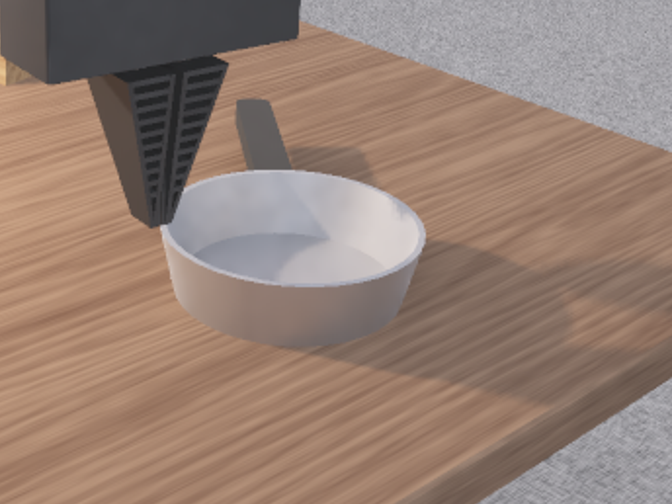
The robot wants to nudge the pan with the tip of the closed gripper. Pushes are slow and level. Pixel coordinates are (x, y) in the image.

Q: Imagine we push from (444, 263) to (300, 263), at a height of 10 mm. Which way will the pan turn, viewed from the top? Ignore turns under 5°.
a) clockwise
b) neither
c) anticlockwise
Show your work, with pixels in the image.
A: In the image, it goes mostly left.
The center of mass is at (286, 256). Projected to the push's height, it's at (286, 262).
The push's line passes through the center of mass.
Pushing left, through the center of mass, slides it with almost no turn.
Answer: b
